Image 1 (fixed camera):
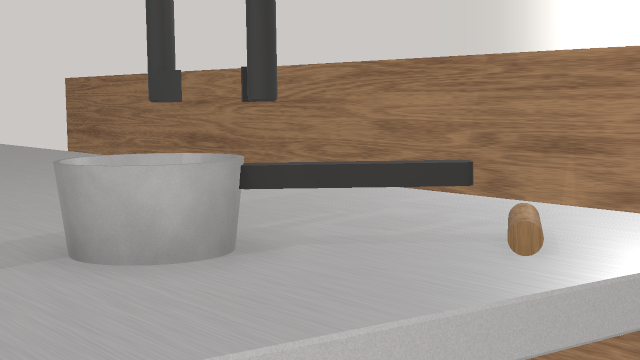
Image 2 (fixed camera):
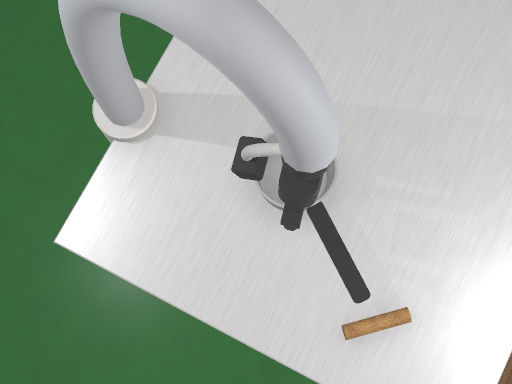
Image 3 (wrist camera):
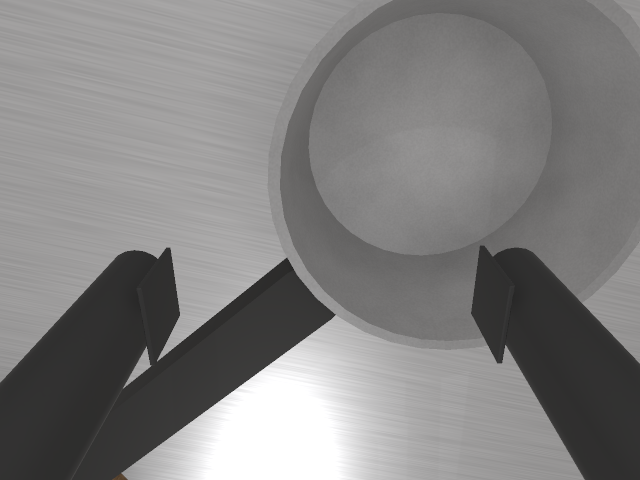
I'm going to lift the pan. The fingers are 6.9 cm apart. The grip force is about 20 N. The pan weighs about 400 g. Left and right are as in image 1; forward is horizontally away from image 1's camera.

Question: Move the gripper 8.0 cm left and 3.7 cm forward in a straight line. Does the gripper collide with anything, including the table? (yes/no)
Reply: no
